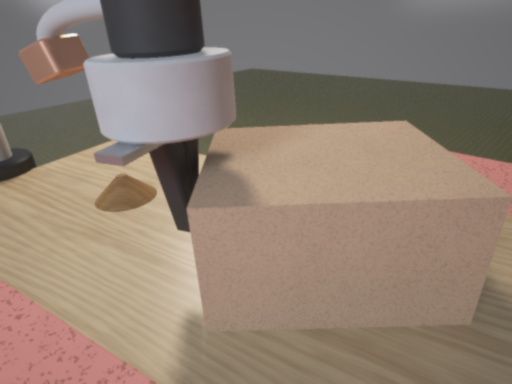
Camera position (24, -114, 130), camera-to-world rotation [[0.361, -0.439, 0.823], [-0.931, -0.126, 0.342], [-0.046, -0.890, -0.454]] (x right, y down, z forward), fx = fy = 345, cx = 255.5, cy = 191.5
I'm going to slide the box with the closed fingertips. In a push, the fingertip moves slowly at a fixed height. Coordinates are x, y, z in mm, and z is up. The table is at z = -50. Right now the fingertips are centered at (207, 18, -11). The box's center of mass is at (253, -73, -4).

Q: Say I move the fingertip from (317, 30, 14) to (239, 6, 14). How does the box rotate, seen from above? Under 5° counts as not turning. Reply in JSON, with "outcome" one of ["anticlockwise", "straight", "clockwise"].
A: {"outcome": "anticlockwise"}
